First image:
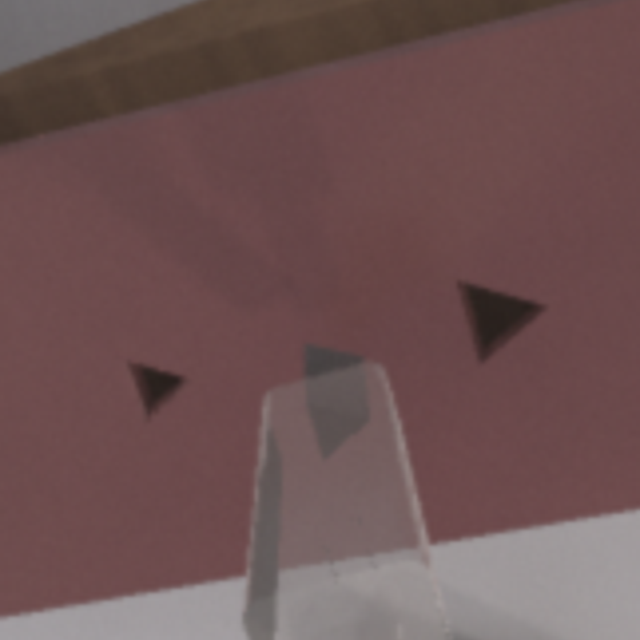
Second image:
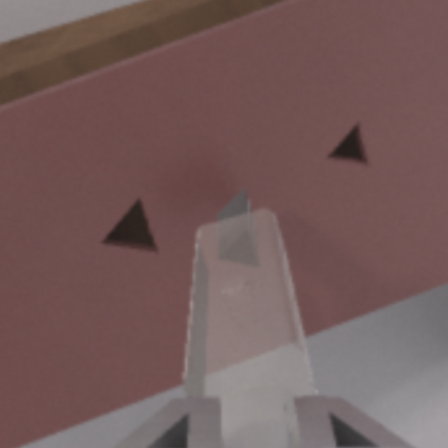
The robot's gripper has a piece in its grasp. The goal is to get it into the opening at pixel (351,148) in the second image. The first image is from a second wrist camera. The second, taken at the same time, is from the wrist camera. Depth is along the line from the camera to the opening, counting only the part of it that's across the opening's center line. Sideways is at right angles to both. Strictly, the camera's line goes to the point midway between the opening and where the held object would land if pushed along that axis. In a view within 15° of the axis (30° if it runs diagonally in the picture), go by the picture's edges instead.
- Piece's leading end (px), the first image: (328, 365)
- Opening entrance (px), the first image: (153, 387)
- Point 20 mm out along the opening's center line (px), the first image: (98, 494)
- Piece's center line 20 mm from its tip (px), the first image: (335, 451)
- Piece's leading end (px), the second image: (238, 208)
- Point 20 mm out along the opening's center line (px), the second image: (398, 182)
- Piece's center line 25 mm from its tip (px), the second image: (244, 285)
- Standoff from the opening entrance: 5 mm
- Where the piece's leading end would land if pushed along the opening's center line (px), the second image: (231, 199)
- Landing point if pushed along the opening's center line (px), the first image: (337, 341)

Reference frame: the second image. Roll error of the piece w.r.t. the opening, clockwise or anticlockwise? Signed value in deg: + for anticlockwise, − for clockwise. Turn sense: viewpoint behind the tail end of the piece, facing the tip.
0

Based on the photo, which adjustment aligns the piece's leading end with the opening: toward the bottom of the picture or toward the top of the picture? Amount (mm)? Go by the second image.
Up, 6 mm

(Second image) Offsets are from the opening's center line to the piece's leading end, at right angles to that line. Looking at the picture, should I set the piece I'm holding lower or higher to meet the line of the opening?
higher

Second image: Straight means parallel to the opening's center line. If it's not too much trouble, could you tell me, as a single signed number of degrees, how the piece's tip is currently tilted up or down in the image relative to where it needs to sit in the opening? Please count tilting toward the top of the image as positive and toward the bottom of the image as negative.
+7°

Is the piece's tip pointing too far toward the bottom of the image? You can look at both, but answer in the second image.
No

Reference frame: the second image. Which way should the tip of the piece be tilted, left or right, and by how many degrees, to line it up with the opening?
Left, 11 degrees

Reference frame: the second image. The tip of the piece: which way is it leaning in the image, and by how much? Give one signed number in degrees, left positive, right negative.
-11°
